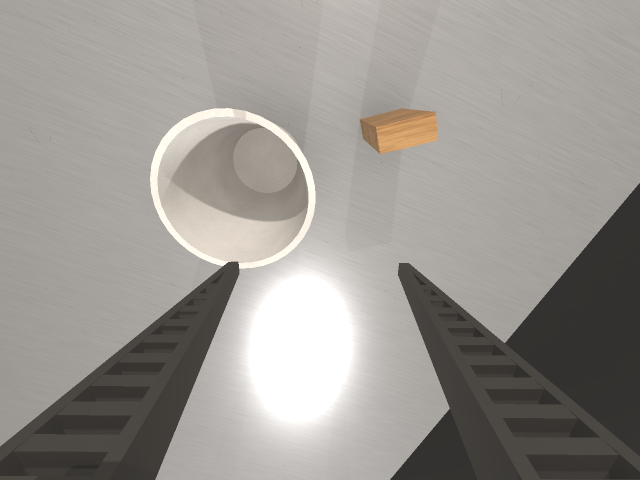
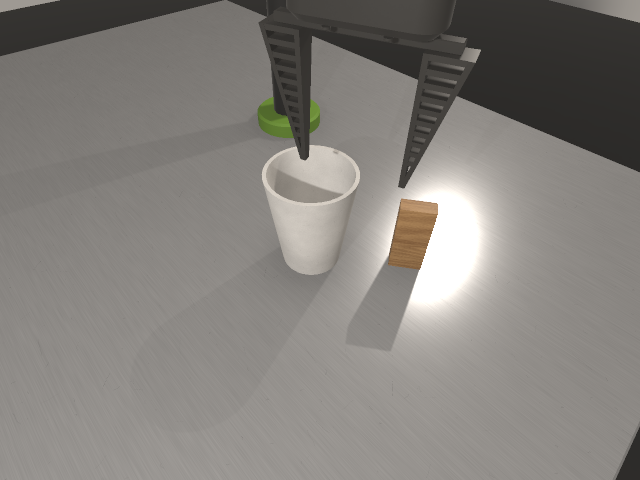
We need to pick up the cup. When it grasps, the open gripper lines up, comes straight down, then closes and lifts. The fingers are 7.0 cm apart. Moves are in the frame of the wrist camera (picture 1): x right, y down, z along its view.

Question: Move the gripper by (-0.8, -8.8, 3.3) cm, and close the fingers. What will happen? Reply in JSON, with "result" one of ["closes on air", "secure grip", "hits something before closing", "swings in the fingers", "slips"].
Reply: {"result": "hits something before closing"}

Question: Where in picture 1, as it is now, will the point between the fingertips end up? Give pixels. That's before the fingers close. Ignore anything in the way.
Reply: (303, 102)

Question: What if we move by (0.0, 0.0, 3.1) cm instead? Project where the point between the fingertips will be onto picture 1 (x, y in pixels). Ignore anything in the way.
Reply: (319, 262)

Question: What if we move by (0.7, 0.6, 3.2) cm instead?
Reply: (331, 273)
